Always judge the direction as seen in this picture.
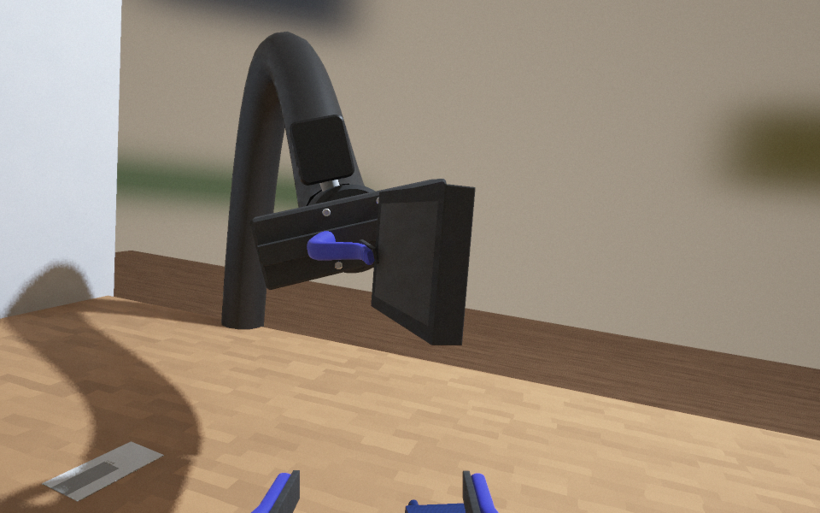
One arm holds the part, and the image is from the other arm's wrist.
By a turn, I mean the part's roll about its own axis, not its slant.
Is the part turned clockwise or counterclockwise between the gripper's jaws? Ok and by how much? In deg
Clockwise, 17°

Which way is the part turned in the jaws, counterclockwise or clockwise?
Clockwise
